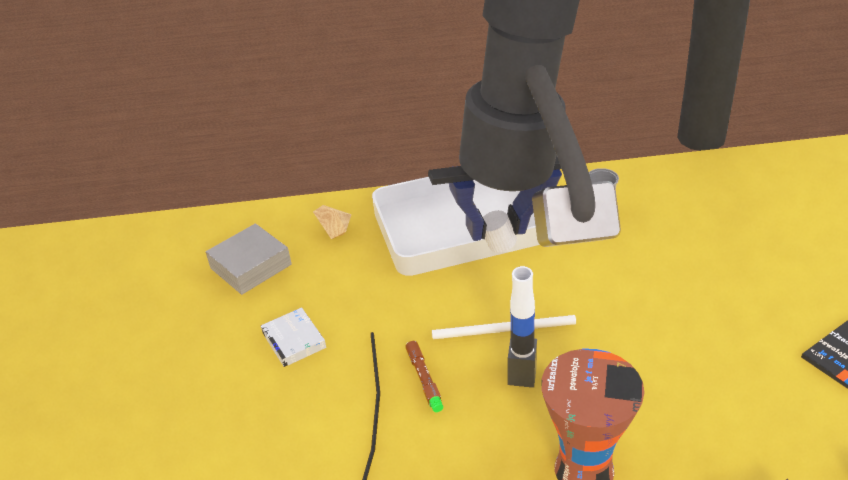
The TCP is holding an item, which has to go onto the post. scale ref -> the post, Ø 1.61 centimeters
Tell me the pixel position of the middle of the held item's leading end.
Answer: [502, 241]
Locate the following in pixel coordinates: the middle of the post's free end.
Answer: [522, 273]
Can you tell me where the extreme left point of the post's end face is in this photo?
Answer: [512, 273]
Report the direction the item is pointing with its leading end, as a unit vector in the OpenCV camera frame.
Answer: [0.37, 0.69, 0.62]
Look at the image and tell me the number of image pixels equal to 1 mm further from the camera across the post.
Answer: 1.0
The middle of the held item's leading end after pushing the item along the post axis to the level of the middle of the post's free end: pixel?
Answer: [503, 269]
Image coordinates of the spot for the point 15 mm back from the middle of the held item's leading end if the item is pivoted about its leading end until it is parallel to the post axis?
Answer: [502, 228]
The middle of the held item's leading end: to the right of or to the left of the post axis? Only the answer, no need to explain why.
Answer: left
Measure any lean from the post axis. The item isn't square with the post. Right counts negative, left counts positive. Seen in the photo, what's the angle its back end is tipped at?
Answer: 17°
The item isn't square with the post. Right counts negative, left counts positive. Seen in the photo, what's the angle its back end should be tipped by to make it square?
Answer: -17°
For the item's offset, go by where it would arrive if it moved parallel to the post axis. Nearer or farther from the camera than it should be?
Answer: farther
